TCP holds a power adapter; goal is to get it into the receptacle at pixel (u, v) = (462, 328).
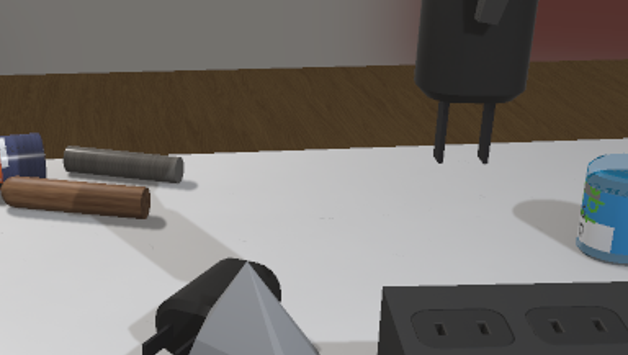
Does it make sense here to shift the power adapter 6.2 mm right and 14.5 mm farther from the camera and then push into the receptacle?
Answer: No. That move goes the wrong way. Tilt the power adapter's tail end 4° closer to the camera, pivoting on its leading end. Move the power adapter 6.2 mm right and 14.5 mm closer to the camera. Then guide it straight in.
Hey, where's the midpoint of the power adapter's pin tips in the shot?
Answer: [460, 160]
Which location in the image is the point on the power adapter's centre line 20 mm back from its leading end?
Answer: [468, 89]
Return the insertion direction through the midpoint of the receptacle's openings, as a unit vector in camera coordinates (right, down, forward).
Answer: [-0.02, 0.84, 0.54]
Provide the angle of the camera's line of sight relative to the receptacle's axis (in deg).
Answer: 60
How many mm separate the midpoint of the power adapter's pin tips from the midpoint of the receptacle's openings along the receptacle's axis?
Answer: 45.2 mm
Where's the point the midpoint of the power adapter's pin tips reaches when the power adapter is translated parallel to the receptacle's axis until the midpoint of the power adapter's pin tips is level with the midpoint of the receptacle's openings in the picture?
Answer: [444, 302]
